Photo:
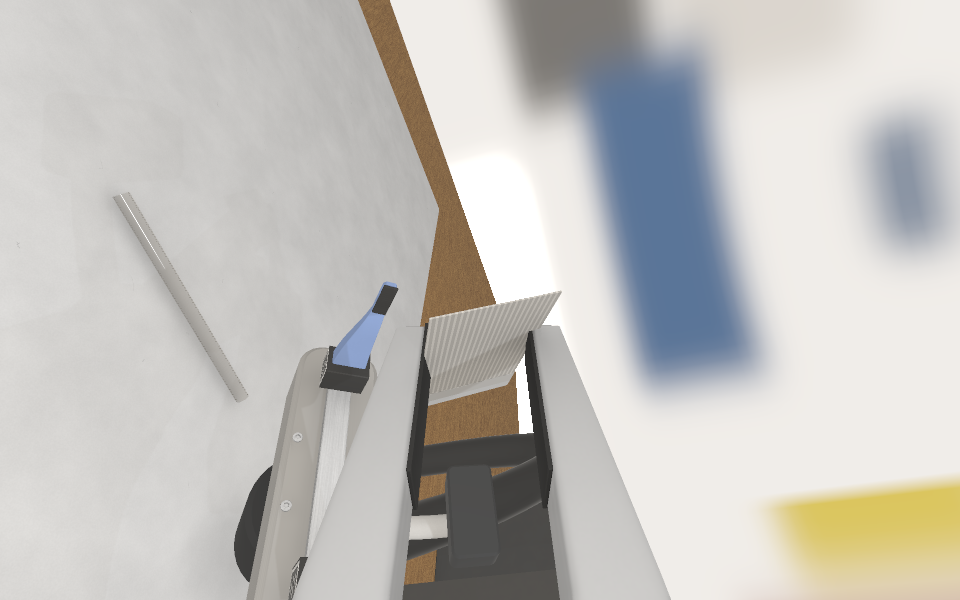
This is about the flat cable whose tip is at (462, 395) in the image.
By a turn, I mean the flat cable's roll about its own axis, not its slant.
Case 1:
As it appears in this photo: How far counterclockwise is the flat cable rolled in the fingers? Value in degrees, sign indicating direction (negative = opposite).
18

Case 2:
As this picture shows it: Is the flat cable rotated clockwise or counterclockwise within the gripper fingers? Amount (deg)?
counterclockwise, 18°

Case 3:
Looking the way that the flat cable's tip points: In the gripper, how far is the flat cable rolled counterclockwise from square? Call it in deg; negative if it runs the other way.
18

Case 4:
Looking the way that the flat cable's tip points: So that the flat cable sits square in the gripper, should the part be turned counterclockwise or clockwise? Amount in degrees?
clockwise, 18°
